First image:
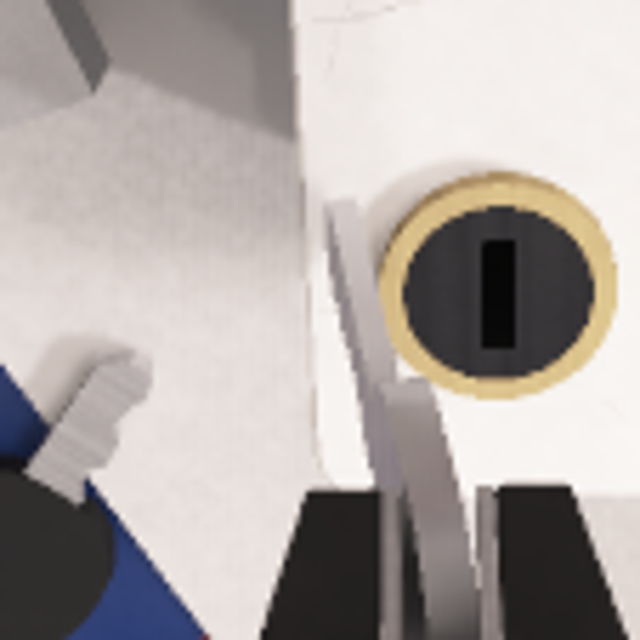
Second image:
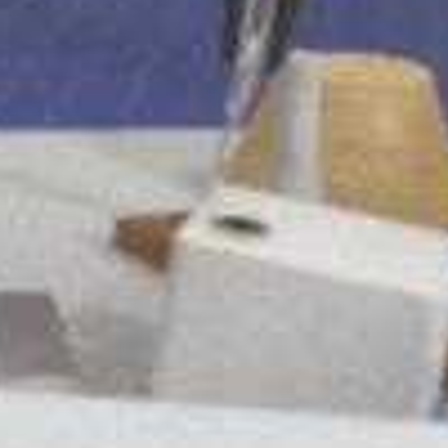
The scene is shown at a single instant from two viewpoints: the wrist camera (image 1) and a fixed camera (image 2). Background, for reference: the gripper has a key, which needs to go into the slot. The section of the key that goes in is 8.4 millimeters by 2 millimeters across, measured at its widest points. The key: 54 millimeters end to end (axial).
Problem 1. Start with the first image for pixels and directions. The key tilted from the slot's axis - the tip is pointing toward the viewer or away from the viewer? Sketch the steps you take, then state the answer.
If it were straight, the key would be seen about 26° from end-on
It's seen about 34° from end-on
Its back end leans 34 - 26 = 8° away from the viewer, so its tip points toward the viewer
So: toward
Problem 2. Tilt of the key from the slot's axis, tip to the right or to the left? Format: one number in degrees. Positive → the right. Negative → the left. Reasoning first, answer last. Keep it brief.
Tip at (338, 224)
30 mm back along its center line: (398, 488)
If it were straight, that would be at (329, 437)
The difference has a component of 67.0 px to the right
At about 15.63 px/mm, that's 67.0 / 15.63 = 4.3 mm
Its back end leans asin(4.3 / 30) = 8° that way, so its tip points to the left
So: -8
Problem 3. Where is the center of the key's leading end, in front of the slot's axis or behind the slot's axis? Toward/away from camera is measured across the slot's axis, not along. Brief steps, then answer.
The first image: tip at (338, 224), slot at (498, 295)
The second image: tip at (206, 203), slot at (241, 224)
Let g be the gap along the axis, d the offset away from the first image's camera, and s the offset to the right in the first image
s ≈ -11.8 mm
In the first image it looks -5.9 mm out along the axis: 0.46 g + 0.88 d + 0.06 s = -5.9
In the second image it looks 4.1 mm out along the axis: 0.96 g - 0.28 d - 0.05 s = 4.1
Solving: g = 1.7 mm, d = -6.8 mm
So: in front
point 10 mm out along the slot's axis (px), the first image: (503, 361)
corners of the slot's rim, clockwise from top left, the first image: (481, 241), (515, 240), (515, 347), (482, 348)
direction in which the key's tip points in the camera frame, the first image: [-0.15, -0.70, 0.70]
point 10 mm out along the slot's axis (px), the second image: (247, 189)
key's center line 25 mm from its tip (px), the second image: (232, 123)
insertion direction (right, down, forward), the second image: [-0.19, 0.97, 0.13]
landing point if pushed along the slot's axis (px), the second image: (205, 209)
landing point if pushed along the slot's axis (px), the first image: (339, 213)
